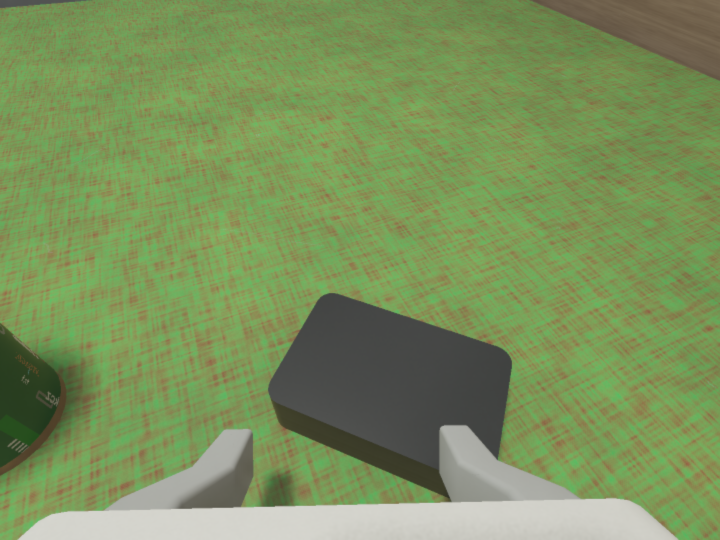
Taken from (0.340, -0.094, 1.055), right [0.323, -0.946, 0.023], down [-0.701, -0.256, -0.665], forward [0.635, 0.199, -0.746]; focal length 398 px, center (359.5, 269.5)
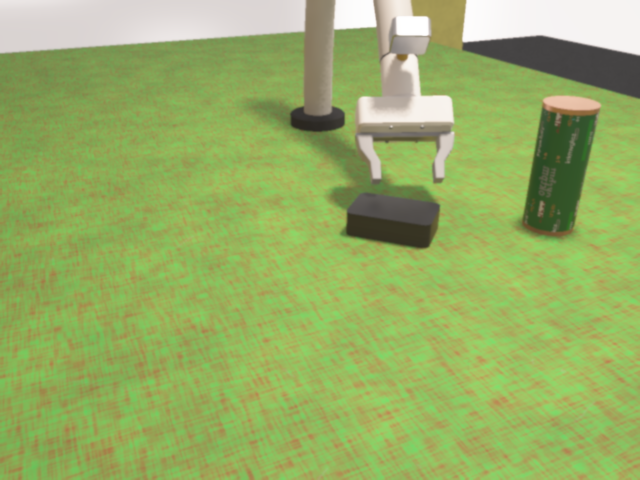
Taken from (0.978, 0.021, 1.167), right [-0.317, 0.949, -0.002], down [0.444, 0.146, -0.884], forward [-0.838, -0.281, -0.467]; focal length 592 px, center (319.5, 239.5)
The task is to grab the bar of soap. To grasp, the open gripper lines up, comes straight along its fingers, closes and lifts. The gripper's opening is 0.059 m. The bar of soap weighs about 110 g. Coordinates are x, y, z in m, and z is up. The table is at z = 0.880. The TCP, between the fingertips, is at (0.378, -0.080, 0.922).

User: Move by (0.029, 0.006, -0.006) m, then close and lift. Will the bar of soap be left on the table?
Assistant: Yes.
